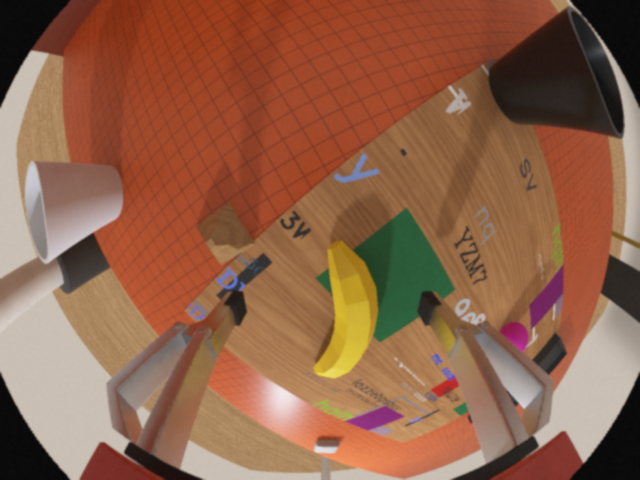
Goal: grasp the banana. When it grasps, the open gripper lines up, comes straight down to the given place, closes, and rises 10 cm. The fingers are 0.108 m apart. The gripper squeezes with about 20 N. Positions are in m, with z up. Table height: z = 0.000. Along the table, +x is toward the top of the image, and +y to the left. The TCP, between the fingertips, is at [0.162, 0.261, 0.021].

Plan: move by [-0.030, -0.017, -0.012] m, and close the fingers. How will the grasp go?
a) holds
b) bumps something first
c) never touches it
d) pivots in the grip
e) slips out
a
